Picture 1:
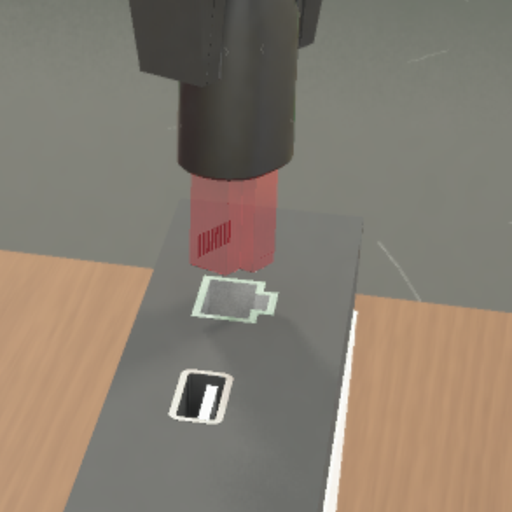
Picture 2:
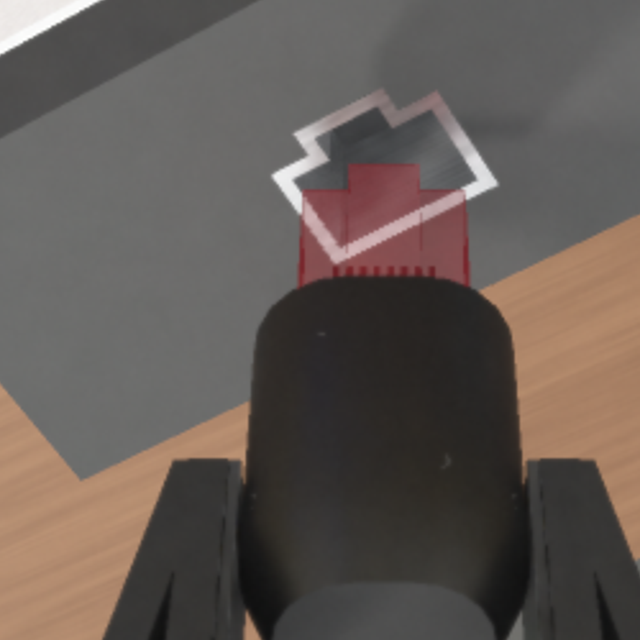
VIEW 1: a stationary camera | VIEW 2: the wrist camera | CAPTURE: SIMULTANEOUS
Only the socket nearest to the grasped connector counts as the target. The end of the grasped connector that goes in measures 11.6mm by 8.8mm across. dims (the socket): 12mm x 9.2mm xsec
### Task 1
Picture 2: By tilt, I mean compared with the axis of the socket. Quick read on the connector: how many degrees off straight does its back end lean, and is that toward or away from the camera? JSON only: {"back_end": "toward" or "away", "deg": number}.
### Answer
{"back_end": "away", "deg": 3}

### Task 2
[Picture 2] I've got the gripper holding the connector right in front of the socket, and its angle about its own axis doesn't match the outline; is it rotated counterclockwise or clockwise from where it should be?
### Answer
It's rotated 31° clockwise from where it should be.
